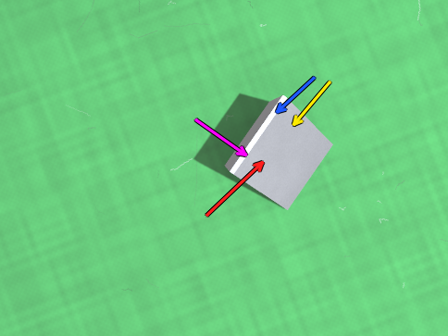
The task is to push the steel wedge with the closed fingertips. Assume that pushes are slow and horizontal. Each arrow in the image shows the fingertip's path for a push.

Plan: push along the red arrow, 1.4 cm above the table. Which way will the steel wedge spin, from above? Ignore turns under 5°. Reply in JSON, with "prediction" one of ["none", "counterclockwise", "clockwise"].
{"prediction": "none"}
